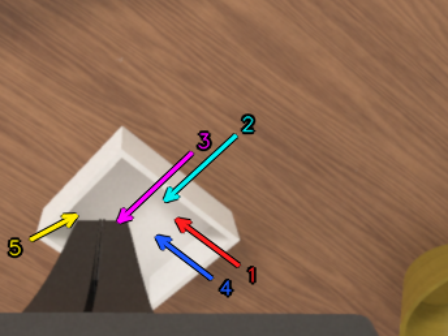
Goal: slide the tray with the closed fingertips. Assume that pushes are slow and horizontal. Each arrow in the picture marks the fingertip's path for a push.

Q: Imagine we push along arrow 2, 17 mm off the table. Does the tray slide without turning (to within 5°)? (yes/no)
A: yes
